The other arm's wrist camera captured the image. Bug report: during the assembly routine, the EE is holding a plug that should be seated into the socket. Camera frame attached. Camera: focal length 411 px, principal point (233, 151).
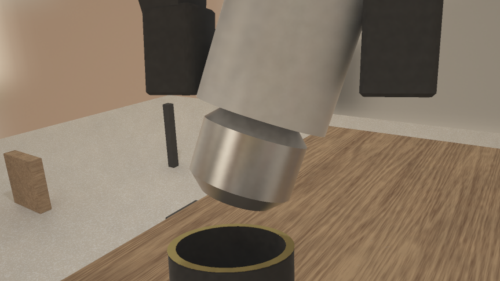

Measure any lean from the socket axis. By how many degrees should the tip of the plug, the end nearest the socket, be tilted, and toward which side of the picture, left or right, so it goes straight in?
19° to the right
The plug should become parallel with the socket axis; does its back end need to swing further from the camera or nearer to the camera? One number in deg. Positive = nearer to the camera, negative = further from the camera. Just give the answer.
-2
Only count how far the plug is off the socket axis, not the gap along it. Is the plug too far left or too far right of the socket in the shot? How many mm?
Right, 1 mm
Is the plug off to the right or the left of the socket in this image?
The right
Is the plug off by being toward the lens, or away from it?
Away from the lens, 2 mm.
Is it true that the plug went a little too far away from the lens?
Yes
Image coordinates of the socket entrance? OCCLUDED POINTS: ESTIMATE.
(230, 244)
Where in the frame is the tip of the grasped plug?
(235, 196)
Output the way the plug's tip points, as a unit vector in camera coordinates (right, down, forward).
[-0.29, 0.94, 0.17]
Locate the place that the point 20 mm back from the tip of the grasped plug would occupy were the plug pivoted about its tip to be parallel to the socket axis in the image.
(230, 74)
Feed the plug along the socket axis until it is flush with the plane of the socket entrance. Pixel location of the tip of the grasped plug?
(236, 240)
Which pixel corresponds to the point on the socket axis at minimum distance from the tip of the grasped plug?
(229, 199)
